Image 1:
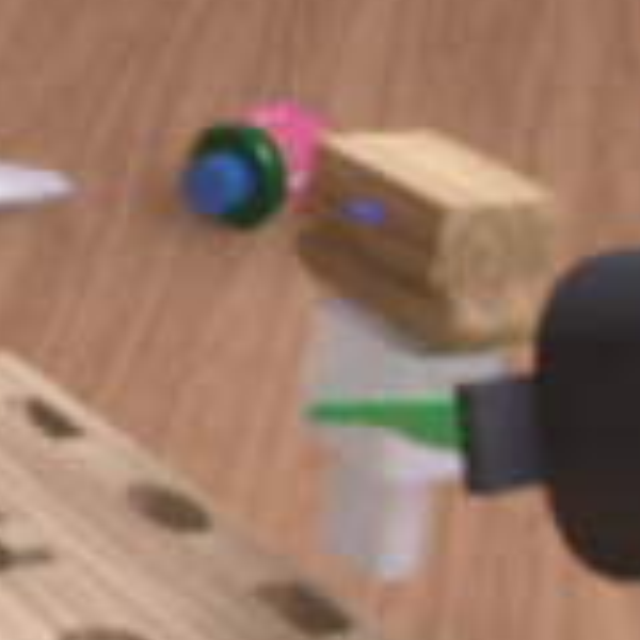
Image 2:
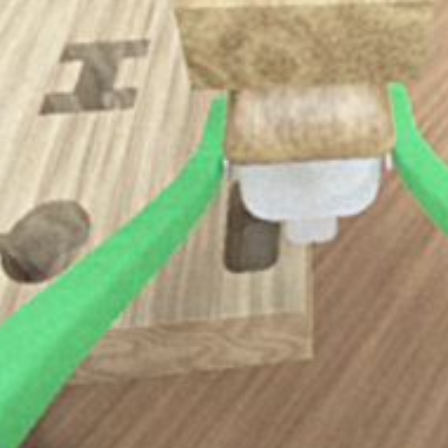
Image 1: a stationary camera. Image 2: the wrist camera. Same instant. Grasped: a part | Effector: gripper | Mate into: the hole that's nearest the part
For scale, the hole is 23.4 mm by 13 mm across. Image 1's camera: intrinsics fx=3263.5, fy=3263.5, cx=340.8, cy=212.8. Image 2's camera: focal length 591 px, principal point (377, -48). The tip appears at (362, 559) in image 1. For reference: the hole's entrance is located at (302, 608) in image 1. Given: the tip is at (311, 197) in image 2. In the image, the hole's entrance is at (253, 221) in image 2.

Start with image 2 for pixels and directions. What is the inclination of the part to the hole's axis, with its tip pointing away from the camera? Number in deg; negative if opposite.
-1
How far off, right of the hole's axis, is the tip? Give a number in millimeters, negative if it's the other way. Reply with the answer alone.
14.2
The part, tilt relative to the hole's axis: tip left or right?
Left
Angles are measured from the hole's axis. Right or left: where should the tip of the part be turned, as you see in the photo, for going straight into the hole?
right
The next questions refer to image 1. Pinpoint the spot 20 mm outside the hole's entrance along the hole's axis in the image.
(317, 519)
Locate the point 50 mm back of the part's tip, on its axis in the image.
(407, 330)
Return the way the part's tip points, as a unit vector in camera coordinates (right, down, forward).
[-0.18, 0.94, 0.29]
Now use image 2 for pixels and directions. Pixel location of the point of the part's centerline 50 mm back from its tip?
(308, 58)
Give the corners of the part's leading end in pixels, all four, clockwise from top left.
(288, 159), (332, 156), (336, 240), (287, 243)
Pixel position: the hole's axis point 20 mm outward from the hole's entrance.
(242, 179)
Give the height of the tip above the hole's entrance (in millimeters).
8.2 mm
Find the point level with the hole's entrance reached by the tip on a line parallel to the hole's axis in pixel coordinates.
(312, 213)
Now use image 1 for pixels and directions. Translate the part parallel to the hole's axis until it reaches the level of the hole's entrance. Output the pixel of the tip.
(356, 595)
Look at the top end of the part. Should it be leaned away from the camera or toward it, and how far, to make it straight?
Toward the camera, 2 degrees
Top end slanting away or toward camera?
away
